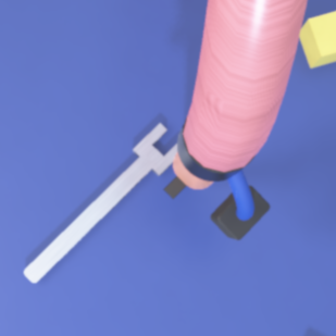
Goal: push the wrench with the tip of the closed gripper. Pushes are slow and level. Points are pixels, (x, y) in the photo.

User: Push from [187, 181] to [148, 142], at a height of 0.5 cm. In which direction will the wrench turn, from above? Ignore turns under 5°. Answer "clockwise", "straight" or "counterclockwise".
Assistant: counterclockwise
